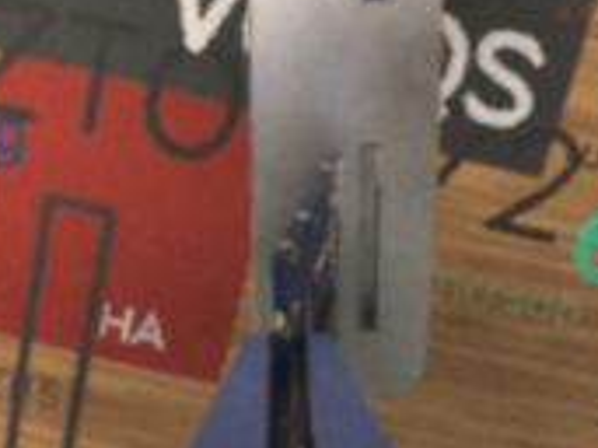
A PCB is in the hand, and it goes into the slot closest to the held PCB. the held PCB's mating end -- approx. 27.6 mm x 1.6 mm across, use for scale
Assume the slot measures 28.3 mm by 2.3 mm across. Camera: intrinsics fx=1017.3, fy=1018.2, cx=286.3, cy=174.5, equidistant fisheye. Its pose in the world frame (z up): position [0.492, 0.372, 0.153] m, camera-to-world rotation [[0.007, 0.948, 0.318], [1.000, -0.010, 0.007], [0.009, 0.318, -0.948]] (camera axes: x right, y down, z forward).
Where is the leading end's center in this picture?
[335, 244]
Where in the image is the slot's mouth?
[371, 241]
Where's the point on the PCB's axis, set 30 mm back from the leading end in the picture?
[294, 345]
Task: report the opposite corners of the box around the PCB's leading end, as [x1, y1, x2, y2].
[329, 151, 341, 331]
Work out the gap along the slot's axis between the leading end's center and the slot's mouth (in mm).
3 mm
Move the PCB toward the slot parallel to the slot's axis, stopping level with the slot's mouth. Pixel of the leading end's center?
[334, 236]
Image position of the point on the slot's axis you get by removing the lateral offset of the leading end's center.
[373, 249]
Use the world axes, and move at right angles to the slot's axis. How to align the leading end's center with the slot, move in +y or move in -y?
+y
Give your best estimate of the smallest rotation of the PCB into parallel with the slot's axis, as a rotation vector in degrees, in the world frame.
[-12, -1, 0]
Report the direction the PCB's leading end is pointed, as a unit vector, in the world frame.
[-0.01, 0.21, -0.98]
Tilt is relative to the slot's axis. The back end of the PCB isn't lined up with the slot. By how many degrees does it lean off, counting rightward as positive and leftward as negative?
-12.1°
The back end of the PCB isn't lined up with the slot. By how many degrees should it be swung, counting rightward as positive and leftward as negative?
+12.1°
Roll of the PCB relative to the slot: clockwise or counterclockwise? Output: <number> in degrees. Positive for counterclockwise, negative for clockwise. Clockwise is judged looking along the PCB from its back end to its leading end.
+0.8
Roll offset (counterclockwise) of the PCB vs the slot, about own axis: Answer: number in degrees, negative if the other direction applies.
+0.8
